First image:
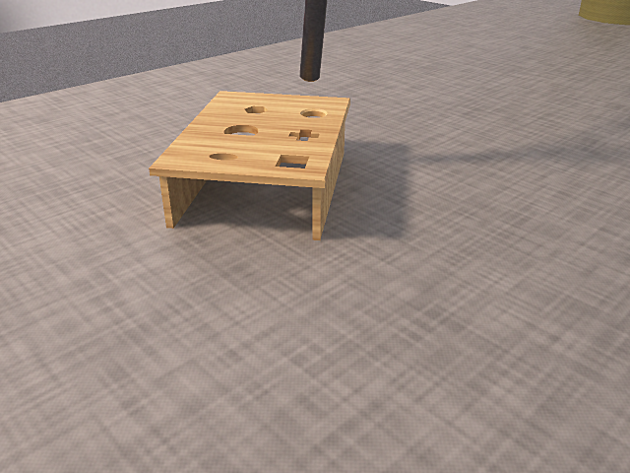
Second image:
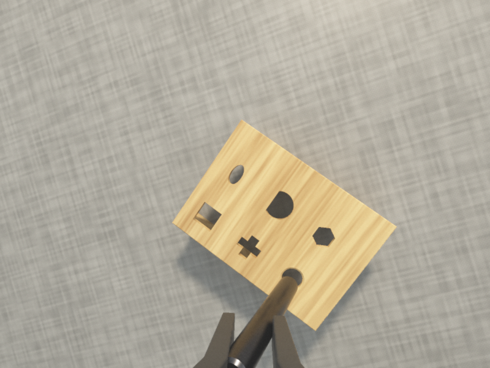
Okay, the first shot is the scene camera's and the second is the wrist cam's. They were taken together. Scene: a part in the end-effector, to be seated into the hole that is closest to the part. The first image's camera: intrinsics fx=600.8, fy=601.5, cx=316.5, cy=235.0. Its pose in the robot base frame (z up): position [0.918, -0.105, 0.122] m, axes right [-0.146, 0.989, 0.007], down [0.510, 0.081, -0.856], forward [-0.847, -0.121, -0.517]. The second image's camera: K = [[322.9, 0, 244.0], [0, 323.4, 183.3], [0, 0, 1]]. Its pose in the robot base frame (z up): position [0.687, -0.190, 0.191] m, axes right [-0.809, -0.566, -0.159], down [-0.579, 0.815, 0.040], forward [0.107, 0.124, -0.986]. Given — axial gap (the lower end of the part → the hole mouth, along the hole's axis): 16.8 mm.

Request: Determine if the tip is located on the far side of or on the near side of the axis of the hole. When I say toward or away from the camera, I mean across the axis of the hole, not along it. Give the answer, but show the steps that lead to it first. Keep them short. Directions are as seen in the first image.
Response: The first image: tip at (309, 78), hole at (313, 113)
The second image: tip at (288, 285), hole at (291, 279)
Let g be the gap along the axis, d the offset away from the first image's camera, and s the offset to the right in the first image
s ≈ -2.0 mm
In the first image it looks 15.0 mm out along the axis: 0.94 g + 0.34 d = 15.0
In the second image it looks -1.4 mm across the axis (right is positive): 0.91 d - 0.41 s = -1.4
Solving: g = 16.8 mm, d = -2.4 mm
So: near side
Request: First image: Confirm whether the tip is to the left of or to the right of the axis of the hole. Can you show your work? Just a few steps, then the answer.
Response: Tip at (309, 78), hole at (313, 113)
Gap along the axis ≈ 16.8 mm
Pushed straight in, it lands at (309, 115)
Its miss has a component of 4.4 px left
Scale that way ≈ 2.2 px/mm
Offset = 4.4 / 2.2 = 2.0 mm
So: left
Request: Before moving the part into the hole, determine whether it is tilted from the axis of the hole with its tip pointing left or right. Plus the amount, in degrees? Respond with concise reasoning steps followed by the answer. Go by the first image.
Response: Tip at (309, 78)
30 mm back along its center line: (315, 9)
If it were straight, that would be at (309, 5)
The difference has a component of 5.9 px right
At about 2.45 px/mm, that's 5.9 / 2.45 = 2.4 mm
Its back end leans asin(2.4 / 30) = 5° that way, so its tip points left
So: 5 degrees left
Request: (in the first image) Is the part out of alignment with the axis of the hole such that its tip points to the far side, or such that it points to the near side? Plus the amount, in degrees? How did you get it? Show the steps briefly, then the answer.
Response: If it were straight, the part would be seen about 74° from end-on
It's seen about 64° from end-on
Its back end leans 74 - 64 = 10° to the near side, so its tip points to the far side
So: 10 degrees to the far side
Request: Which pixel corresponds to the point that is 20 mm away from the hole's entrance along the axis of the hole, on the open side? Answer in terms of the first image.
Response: (314, 69)
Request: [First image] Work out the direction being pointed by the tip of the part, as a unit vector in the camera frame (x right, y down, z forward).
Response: [-0.09, 0.75, 0.65]
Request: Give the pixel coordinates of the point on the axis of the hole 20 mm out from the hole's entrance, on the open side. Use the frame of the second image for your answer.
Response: (291, 294)
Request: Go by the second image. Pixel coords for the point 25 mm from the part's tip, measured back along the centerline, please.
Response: (274, 306)
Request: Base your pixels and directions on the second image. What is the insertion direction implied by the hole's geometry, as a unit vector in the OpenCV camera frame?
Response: [0.16, -0.04, 0.99]
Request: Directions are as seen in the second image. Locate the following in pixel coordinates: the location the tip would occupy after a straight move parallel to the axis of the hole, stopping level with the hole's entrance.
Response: (289, 273)
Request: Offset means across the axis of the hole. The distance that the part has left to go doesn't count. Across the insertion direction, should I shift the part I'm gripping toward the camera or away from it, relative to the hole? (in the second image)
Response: I should shift it away from the camera.
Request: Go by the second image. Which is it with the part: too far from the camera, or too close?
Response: Too close to the camera, 2.8 mm.
